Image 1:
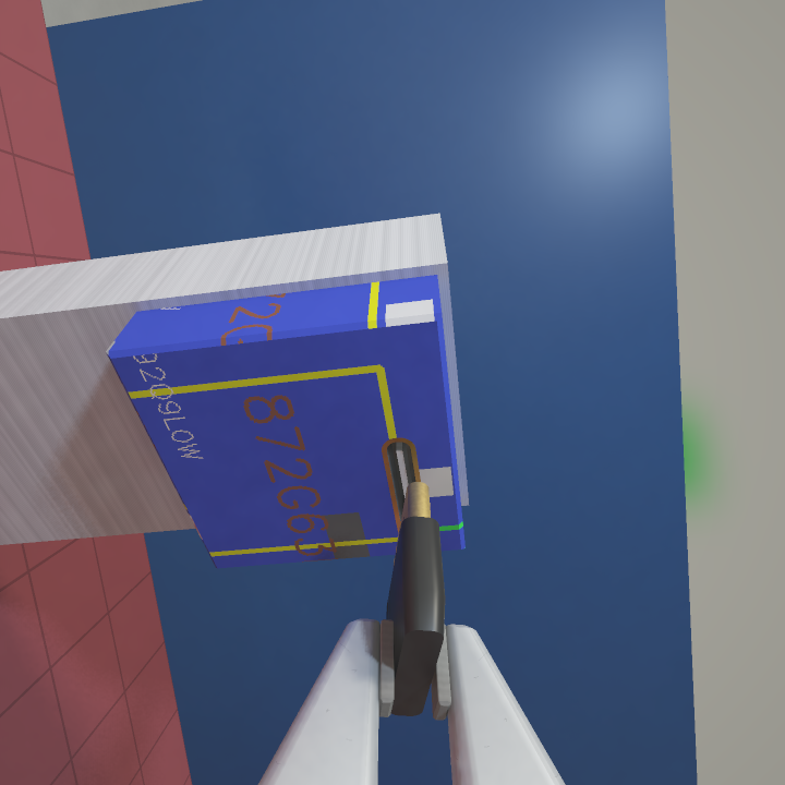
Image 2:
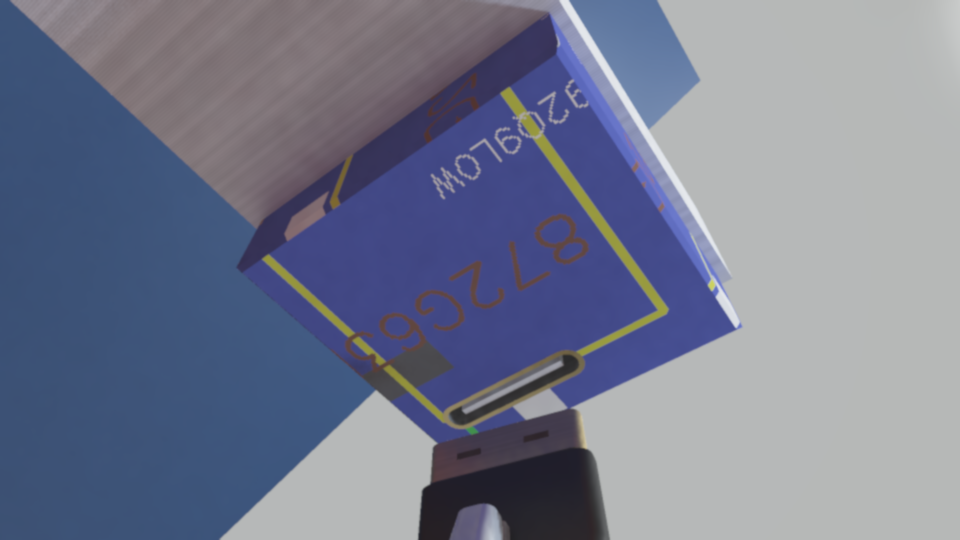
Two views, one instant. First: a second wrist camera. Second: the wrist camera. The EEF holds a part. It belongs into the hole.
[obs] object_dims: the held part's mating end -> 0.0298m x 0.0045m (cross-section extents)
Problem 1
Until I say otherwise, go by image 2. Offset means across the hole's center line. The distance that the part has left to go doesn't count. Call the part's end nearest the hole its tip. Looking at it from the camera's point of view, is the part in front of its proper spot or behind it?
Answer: behind

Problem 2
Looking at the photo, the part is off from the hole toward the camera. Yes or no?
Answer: No

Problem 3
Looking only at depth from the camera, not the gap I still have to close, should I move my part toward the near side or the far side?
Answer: Toward the near side.

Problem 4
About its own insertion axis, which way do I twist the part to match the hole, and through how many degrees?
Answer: Counterclockwise, through 14 degrees.

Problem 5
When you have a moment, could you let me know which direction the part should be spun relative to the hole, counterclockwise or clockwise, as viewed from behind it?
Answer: Counterclockwise

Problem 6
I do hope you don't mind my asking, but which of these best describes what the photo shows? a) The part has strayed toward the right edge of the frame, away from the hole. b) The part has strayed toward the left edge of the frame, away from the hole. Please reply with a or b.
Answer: b

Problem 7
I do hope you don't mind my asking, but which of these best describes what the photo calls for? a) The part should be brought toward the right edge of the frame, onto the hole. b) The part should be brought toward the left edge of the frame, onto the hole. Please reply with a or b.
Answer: a
